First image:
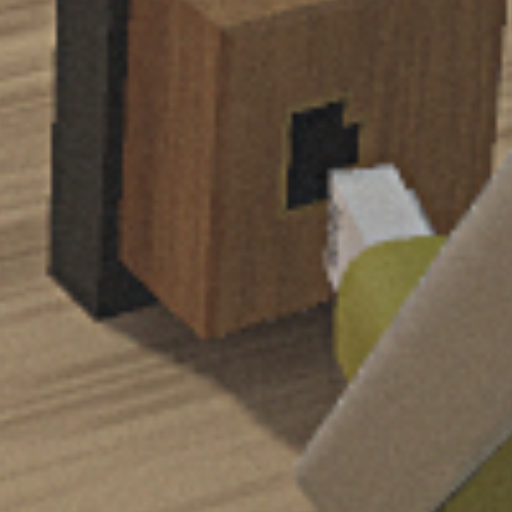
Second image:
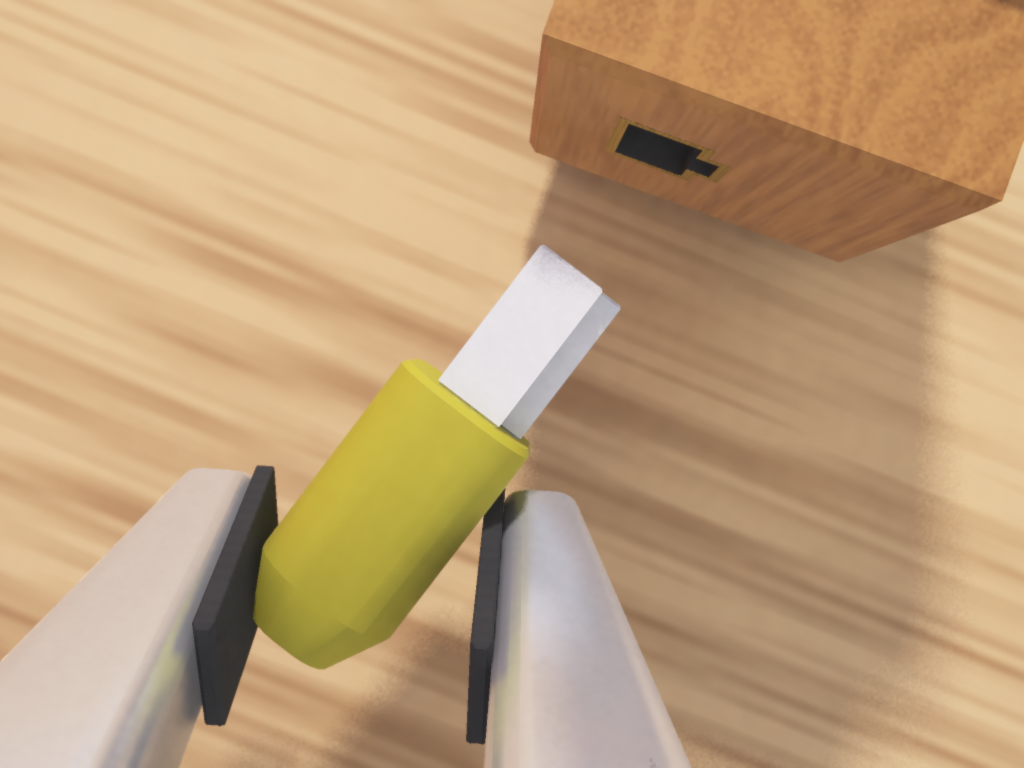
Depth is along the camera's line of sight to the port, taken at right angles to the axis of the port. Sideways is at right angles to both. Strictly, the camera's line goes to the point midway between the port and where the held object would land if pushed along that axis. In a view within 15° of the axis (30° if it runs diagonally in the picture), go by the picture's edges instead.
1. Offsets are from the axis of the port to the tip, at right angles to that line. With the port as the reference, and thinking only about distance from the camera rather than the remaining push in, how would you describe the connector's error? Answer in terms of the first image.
Closer to the camera than the target

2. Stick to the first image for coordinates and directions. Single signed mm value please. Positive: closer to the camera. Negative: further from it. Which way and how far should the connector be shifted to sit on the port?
-3.2

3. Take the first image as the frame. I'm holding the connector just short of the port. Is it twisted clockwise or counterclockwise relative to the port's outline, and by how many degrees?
Counterclockwise, 2 degrees.

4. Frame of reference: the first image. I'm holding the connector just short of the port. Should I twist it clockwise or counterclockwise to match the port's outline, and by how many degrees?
Clockwise, 2 degrees.

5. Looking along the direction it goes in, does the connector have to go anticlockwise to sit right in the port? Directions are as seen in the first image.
No

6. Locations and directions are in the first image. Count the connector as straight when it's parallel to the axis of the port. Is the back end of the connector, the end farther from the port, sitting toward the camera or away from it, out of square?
Toward the camera

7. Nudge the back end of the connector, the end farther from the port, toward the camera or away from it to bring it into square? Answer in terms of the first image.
Away from it

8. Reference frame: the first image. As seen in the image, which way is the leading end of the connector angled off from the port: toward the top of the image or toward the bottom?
top

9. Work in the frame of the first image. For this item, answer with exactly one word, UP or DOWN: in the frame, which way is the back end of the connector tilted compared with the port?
DOWN

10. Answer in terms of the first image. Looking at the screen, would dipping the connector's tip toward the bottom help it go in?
Yes
